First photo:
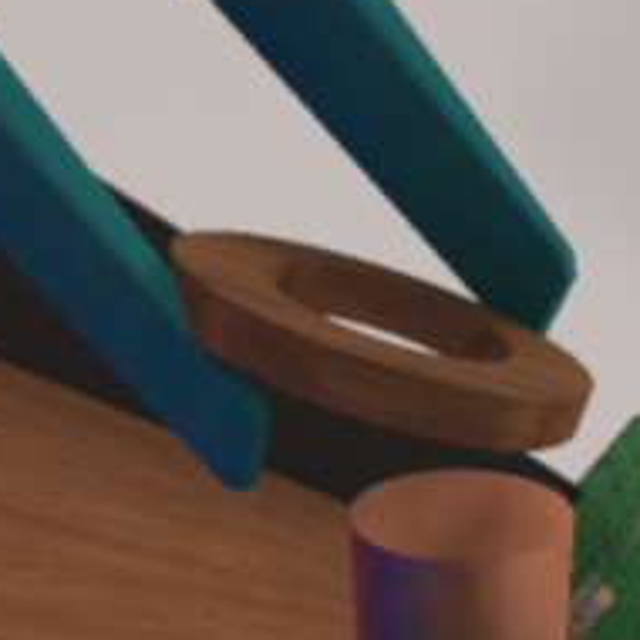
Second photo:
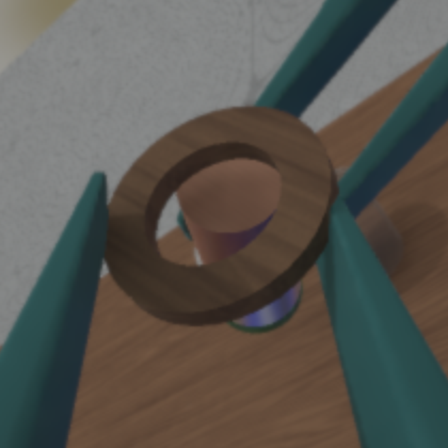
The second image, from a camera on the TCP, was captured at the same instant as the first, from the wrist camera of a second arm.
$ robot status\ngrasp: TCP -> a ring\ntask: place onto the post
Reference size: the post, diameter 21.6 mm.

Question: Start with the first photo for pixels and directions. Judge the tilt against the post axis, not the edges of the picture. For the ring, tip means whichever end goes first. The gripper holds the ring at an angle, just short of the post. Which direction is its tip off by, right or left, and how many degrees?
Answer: Left, 18 degrees

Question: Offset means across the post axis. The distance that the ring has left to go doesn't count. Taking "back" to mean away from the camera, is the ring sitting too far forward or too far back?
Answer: too far back

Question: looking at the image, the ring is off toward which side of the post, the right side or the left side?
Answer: the left side

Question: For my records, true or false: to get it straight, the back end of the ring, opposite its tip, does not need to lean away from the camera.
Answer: True

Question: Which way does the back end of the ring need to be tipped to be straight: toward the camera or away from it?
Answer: The back end needs to be tipped toward the camera.
